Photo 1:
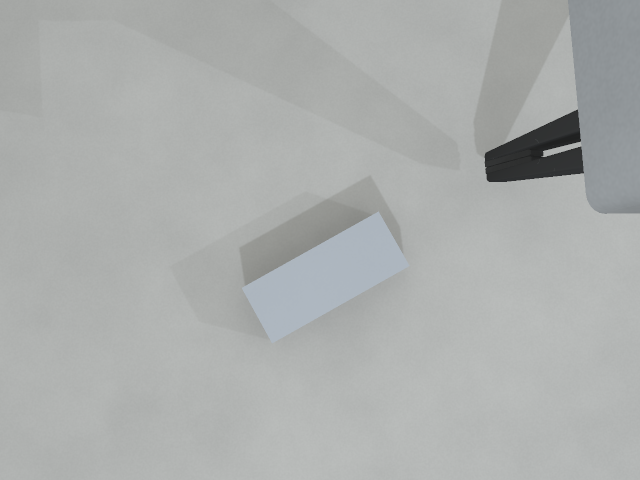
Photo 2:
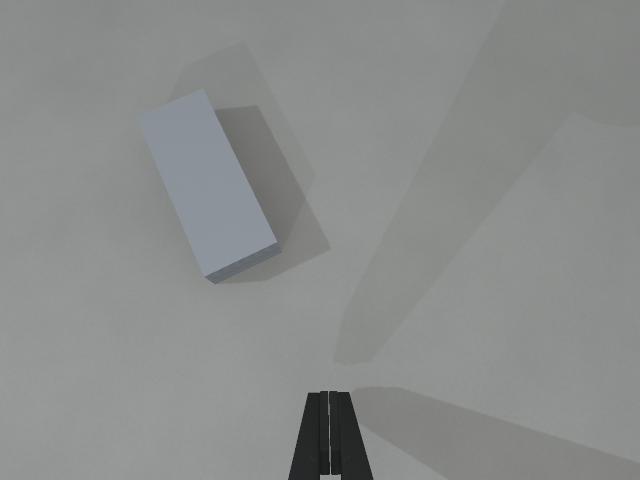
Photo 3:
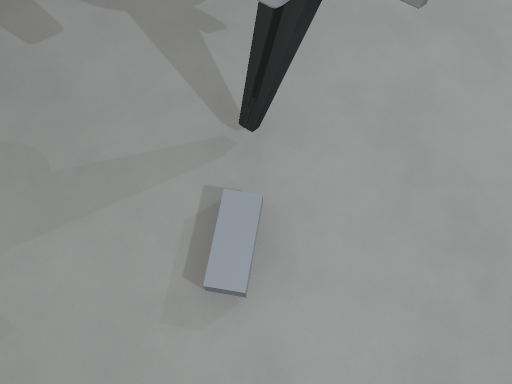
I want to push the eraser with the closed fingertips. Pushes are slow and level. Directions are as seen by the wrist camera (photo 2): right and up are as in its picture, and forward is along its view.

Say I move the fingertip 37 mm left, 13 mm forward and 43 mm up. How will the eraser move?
It slides, and turns clockwise by about 15° (seen from above).

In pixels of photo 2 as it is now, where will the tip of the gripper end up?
(203, 240)

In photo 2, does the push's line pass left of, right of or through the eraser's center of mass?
Left of it

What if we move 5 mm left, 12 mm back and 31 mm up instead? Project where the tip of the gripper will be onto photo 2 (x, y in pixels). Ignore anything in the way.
(308, 289)
